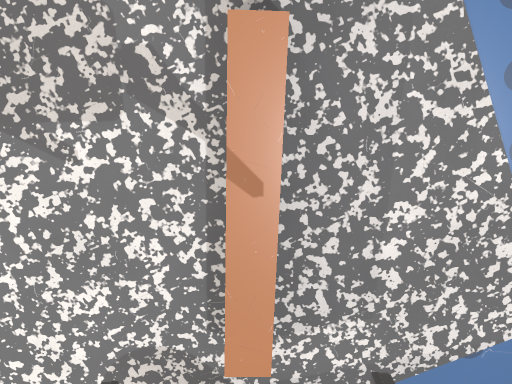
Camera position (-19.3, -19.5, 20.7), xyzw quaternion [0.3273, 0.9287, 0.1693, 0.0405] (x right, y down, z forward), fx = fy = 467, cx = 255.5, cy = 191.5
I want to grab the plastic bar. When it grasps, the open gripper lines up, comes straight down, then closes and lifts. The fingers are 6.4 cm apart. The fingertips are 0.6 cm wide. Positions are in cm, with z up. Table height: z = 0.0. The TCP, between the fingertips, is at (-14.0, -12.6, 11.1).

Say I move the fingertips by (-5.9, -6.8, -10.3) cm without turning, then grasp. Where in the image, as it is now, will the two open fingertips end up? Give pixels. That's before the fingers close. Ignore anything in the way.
(169, 15) and (330, 14)

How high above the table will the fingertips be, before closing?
0.8 cm

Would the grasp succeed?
Yes

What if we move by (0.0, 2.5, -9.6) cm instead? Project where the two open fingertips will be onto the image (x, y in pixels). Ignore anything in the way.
(207, 268) and (344, 264)

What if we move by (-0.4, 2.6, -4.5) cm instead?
(208, 334) and (385, 329)

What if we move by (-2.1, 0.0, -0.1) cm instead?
(181, 343) and (436, 335)

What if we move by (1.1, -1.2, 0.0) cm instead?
(54, 381) and (308, 373)
